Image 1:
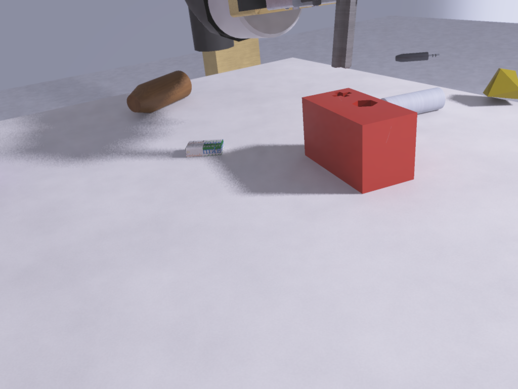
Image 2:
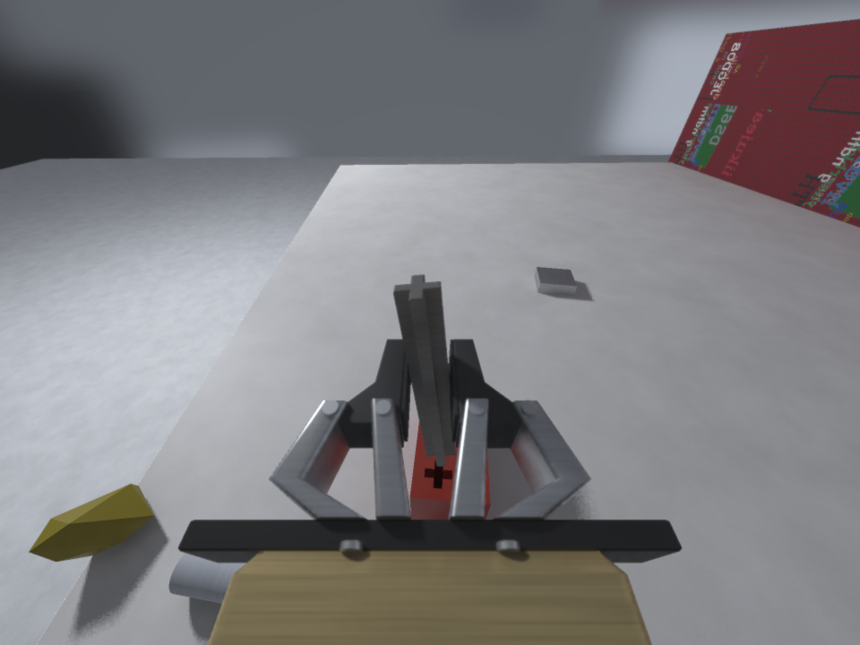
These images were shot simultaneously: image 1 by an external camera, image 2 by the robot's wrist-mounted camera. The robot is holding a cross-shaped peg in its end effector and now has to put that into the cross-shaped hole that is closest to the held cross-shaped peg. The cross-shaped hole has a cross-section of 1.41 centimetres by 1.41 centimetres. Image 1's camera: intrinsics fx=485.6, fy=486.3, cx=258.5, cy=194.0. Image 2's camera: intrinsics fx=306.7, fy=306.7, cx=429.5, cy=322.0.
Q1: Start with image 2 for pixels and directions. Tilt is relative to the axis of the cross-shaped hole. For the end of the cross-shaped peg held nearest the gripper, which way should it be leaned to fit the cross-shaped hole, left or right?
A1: right

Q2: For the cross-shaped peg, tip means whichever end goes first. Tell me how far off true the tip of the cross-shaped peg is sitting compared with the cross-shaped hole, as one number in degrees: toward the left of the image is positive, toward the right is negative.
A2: -6°

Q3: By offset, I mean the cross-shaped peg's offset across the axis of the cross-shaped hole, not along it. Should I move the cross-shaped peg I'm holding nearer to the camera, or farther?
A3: I should move it nearer.

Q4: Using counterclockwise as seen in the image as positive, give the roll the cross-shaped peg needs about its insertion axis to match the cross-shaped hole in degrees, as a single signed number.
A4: -5

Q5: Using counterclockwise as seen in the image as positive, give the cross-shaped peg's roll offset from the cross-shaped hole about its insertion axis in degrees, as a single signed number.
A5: 5
